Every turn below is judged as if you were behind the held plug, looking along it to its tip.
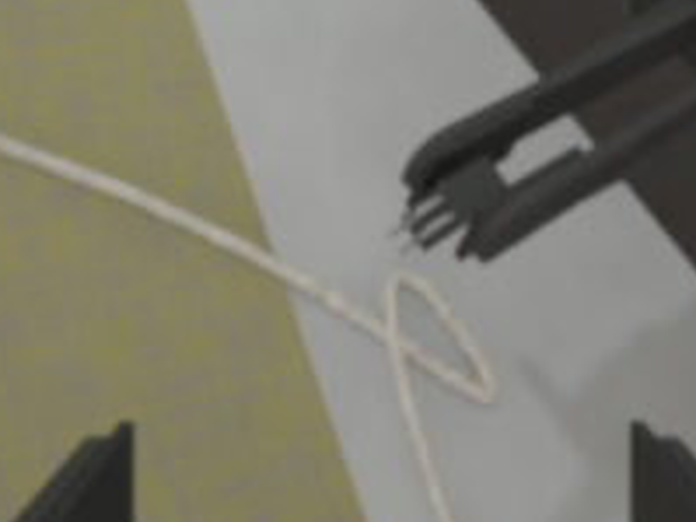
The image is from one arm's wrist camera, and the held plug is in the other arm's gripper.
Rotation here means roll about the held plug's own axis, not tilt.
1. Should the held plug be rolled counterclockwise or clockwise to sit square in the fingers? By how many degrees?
16° clockwise
